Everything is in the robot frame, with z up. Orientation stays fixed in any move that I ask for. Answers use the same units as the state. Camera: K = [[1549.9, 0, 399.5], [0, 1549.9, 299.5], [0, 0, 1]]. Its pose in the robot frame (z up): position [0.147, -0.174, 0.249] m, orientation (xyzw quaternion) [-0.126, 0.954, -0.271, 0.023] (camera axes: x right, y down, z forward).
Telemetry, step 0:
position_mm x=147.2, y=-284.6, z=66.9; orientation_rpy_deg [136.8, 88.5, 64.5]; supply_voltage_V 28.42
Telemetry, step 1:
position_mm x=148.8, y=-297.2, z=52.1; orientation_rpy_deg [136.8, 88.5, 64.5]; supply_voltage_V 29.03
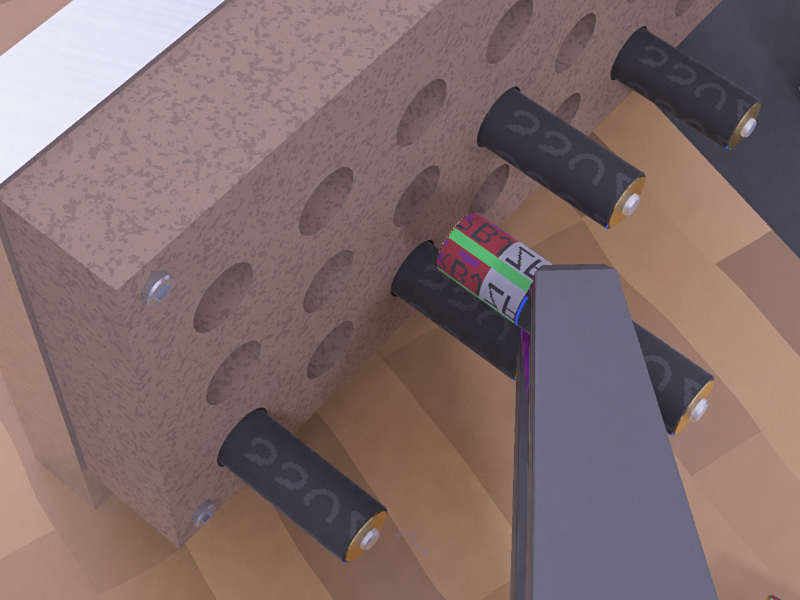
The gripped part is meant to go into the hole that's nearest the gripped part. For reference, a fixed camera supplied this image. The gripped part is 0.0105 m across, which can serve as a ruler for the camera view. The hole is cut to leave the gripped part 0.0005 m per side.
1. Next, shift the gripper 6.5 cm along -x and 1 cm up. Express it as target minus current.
x=-65.0, y=0.0, z=10.0
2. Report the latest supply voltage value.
29.03 V
